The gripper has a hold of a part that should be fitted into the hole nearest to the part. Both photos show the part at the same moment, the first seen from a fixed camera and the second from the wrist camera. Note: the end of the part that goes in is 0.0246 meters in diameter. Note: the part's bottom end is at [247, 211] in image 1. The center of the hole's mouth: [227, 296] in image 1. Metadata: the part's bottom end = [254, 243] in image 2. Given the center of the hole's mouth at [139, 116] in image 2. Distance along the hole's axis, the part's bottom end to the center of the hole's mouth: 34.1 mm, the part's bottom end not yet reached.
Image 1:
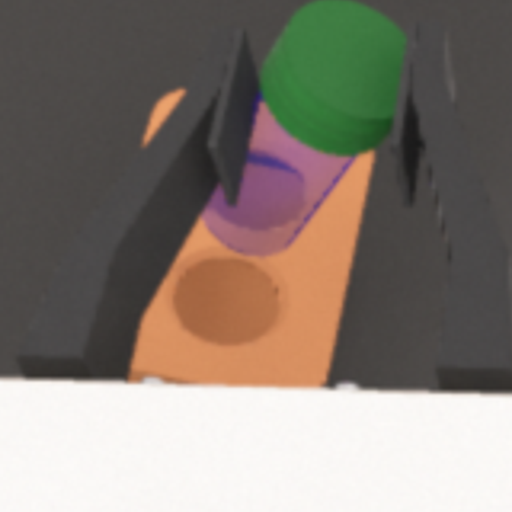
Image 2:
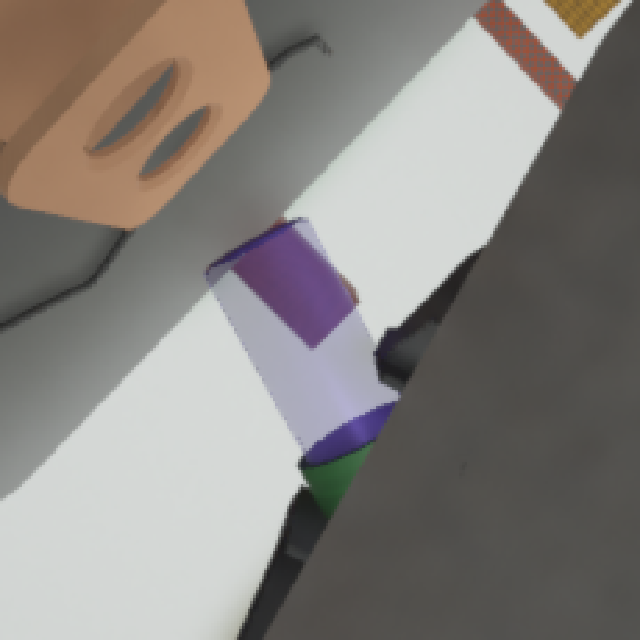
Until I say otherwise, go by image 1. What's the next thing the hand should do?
Swing the part's rear end 17° to the left, pivoting on its tip. Move the part 2.0 mm to the left. Then slide it straight in.
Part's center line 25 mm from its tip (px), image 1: [289, 150]
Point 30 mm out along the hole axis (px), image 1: [237, 220]
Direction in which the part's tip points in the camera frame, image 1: [-0.33, 0.53, 0.78]
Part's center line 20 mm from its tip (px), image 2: [300, 328]
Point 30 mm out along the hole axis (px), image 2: [246, 222]
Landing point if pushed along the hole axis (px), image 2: [132, 123]
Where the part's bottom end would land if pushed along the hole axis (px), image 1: [235, 298]
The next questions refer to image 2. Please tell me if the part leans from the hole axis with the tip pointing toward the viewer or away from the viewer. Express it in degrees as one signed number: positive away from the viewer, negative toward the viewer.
-1
